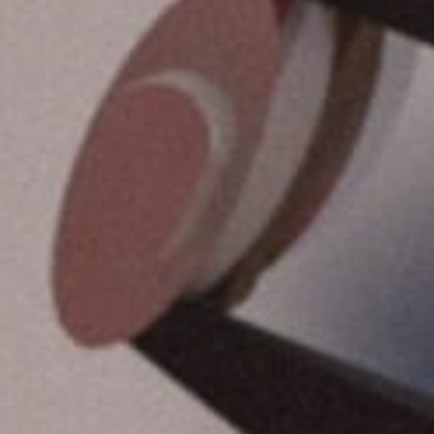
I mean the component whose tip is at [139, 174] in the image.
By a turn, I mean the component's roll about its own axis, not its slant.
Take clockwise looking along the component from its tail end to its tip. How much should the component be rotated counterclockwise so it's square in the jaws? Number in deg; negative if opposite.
-5
